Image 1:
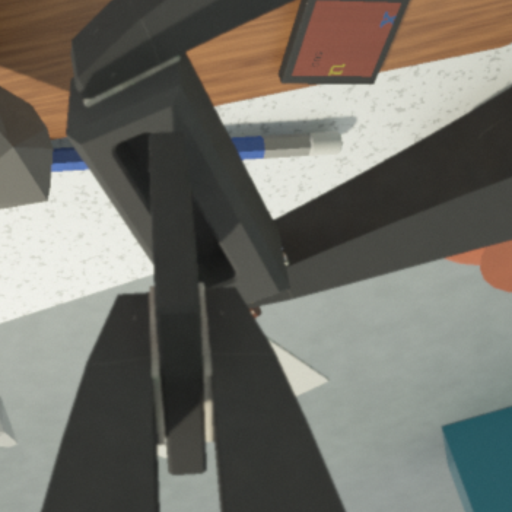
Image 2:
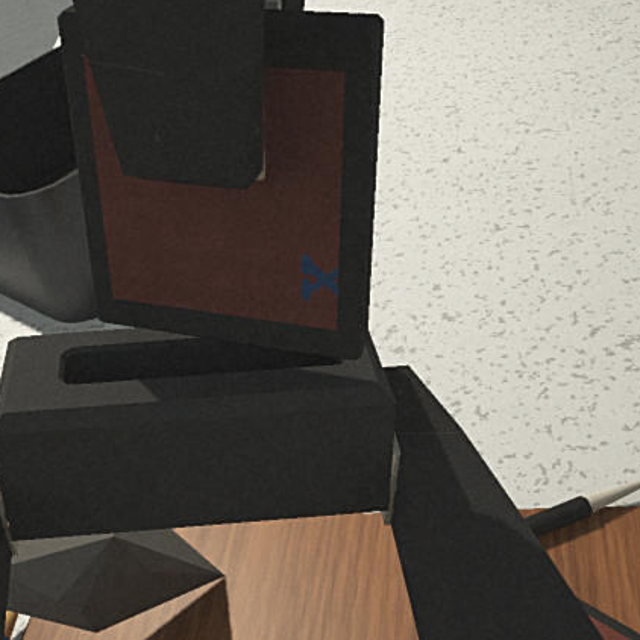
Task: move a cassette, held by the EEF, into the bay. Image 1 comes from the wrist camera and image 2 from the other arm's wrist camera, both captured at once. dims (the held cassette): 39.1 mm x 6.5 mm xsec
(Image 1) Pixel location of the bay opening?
(179, 217)
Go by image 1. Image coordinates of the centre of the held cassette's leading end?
(172, 216)
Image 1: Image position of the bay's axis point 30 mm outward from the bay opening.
(187, 328)
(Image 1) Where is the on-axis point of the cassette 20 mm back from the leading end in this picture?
(176, 289)
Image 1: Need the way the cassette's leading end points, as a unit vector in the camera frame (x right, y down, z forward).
[-0.05, -0.64, 0.76]
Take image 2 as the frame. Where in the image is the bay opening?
(204, 355)
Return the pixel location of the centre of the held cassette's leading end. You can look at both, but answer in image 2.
(229, 331)
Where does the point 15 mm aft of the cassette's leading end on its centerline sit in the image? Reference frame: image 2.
(225, 238)
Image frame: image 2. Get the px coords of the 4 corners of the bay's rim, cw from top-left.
(65, 349), (338, 329), (348, 361), (61, 382)
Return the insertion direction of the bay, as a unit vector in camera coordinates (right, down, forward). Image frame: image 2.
[0.04, 0.83, 0.55]
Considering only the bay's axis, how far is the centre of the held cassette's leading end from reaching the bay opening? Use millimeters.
3.9 mm
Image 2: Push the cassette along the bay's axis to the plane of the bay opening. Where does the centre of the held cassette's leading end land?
(230, 353)
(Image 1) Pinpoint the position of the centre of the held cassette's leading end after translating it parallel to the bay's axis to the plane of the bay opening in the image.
(171, 203)
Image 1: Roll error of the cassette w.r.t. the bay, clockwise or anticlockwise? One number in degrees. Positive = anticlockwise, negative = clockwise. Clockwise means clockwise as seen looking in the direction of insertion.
-23
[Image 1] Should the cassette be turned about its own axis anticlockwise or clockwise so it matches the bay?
anticlockwise
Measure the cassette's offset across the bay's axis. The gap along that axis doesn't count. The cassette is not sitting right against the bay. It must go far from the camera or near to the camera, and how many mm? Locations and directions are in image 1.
Far from the camera, by 3.6 mm.
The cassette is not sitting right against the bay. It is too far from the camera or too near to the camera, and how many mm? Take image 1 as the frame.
Too near to the camera, by 3.6 mm.
